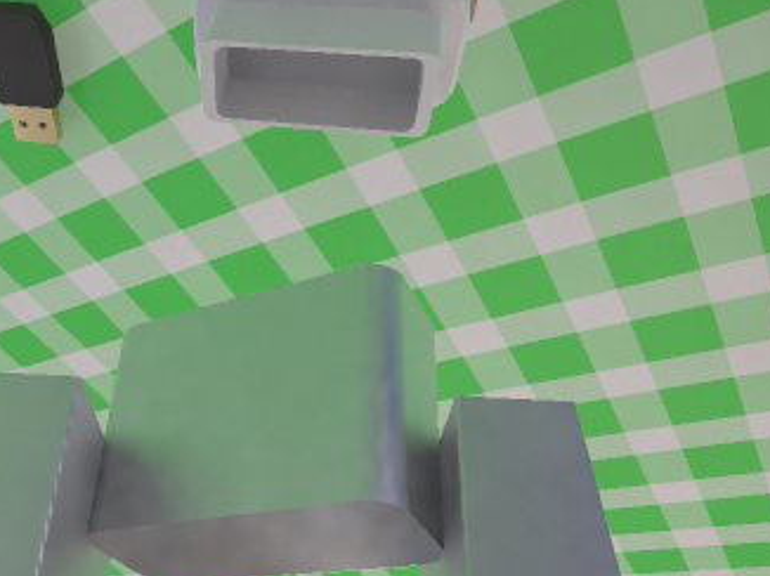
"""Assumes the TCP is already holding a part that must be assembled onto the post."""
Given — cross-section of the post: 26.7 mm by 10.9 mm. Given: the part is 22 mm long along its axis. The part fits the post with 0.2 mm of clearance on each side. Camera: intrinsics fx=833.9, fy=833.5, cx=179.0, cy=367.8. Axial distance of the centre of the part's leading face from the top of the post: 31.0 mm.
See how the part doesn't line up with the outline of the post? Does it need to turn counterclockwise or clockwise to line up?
clockwise
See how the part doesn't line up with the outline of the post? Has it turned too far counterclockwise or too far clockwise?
counterclockwise
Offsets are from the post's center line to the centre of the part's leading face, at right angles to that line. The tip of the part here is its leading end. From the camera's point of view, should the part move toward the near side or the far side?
Toward the near side.
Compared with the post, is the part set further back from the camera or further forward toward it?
Further back
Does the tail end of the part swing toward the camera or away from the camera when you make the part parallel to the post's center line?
Toward
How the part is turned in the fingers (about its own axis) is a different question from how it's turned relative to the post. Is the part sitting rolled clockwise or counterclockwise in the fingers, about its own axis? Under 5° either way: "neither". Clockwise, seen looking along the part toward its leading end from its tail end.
Counterclockwise
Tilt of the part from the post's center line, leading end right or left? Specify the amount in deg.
6° left
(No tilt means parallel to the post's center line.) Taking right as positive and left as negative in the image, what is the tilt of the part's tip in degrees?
-6°
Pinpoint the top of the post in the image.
(315, 90)
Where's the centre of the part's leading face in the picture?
(271, 334)
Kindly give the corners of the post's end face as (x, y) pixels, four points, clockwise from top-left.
(199, 39), (443, 54), (426, 138), (203, 120)
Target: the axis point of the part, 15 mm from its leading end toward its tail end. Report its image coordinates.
(261, 470)
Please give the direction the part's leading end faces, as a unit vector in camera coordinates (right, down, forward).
[0.12, -0.85, 0.52]
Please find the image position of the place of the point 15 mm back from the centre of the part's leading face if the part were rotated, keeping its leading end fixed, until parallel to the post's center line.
(245, 460)
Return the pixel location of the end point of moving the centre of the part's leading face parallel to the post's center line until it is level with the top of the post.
(311, 141)
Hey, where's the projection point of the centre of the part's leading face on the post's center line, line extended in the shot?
(273, 284)
